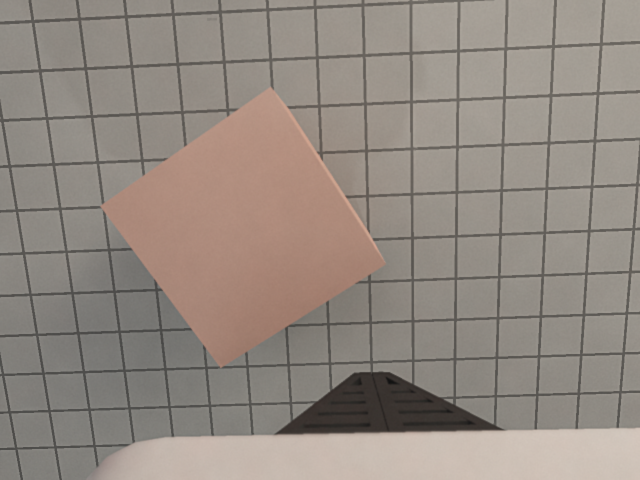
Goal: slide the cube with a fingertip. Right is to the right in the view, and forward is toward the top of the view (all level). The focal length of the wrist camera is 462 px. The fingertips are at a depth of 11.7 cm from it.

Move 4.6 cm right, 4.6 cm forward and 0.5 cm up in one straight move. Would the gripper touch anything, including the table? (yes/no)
no

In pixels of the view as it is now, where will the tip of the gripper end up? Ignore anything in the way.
[584, 223]

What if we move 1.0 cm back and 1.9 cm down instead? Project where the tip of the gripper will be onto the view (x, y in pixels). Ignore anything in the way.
[364, 397]

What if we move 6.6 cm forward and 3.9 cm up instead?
[408, 116]

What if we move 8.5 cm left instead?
[37, 398]
